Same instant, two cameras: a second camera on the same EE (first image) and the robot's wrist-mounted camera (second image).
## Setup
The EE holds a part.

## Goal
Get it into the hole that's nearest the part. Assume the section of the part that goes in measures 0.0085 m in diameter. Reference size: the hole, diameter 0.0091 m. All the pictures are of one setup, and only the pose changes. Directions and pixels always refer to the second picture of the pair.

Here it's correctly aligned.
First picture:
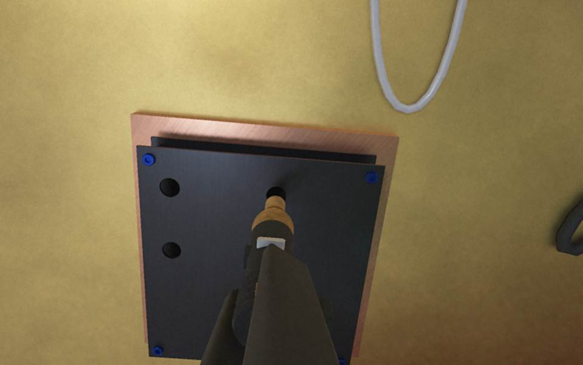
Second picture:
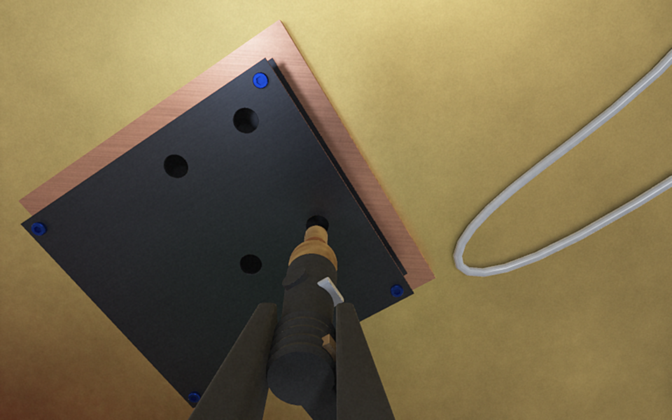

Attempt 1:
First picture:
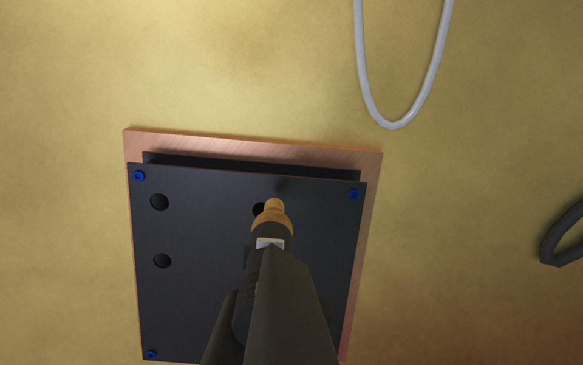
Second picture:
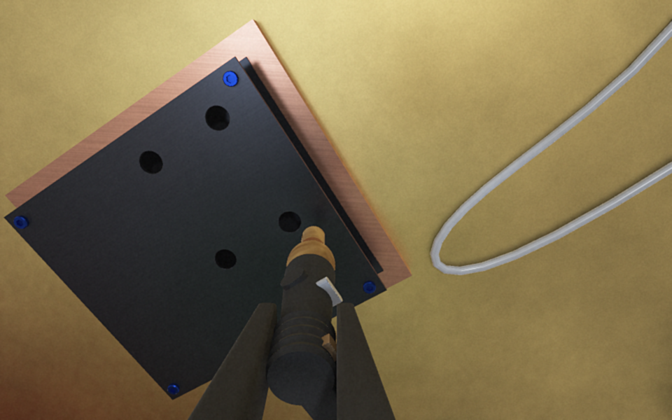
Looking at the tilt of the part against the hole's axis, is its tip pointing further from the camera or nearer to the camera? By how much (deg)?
1° further
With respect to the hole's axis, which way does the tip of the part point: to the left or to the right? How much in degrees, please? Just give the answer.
2° left
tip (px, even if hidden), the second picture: (313, 235)

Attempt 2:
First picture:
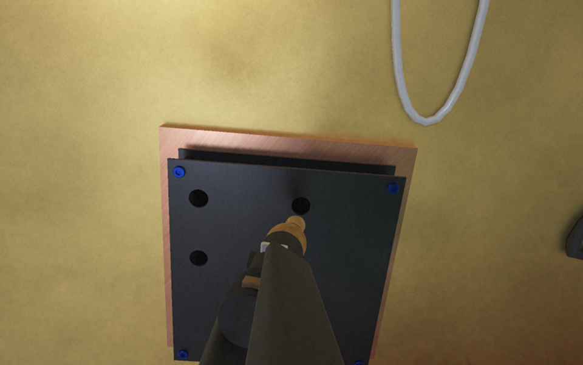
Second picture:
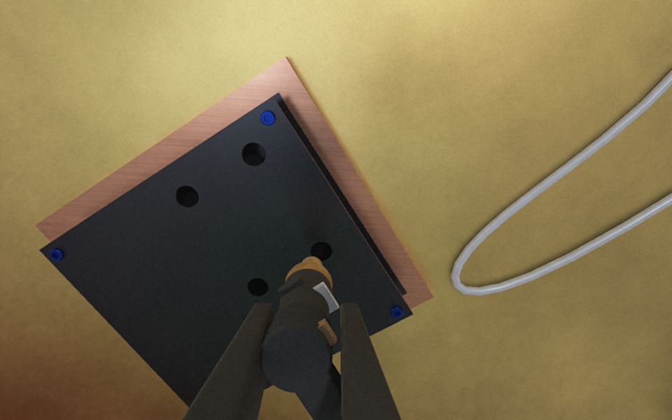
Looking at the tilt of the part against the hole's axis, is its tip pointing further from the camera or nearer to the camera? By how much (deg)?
13° further
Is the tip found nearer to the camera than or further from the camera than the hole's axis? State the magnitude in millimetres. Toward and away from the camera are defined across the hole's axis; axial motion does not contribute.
0.7 mm nearer
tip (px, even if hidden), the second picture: (311, 266)

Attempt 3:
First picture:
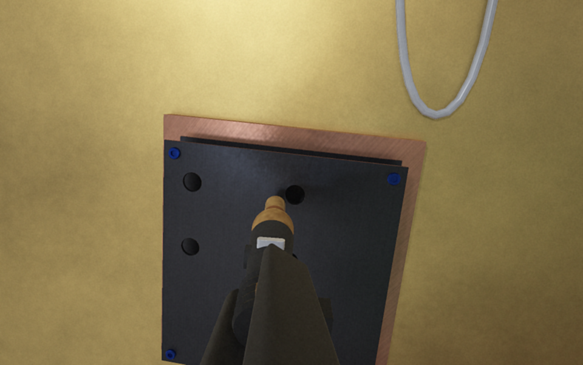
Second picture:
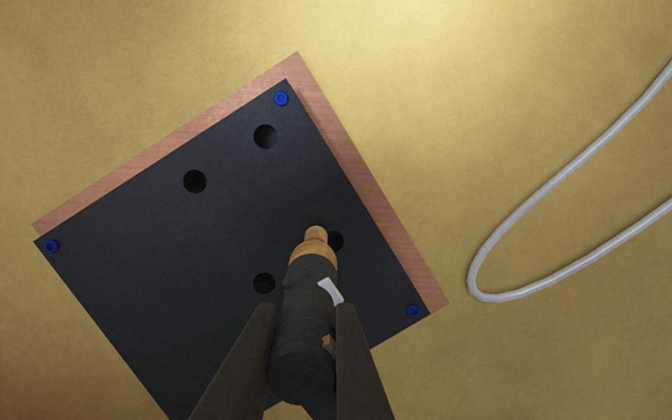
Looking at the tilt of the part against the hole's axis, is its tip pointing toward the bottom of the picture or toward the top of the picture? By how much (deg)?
10° up
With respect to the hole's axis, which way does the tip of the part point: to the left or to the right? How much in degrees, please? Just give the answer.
1° right
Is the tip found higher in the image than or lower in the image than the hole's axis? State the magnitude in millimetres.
4.7 mm higher
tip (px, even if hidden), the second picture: (316, 235)
